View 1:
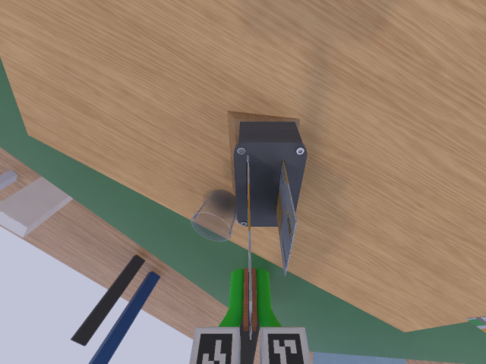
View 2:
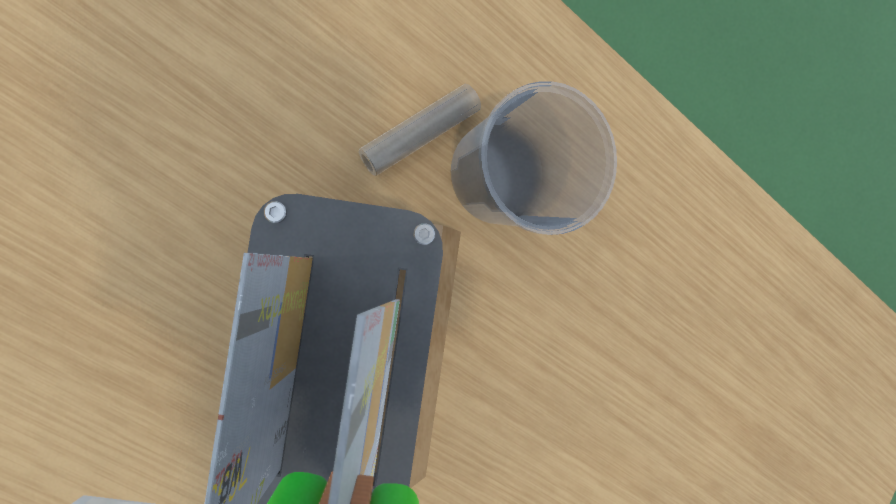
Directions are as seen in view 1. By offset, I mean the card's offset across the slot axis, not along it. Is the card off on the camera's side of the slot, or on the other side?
the camera's side
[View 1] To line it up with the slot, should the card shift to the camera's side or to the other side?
the other side
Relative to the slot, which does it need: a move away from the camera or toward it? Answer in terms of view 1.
away
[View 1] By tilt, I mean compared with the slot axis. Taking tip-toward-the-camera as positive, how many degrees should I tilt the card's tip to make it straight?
-2 degrees
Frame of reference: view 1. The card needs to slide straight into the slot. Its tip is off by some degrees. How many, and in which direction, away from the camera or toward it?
2 degrees, toward the camera.
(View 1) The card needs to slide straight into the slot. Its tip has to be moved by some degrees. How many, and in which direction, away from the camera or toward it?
2 degrees, away from the camera.
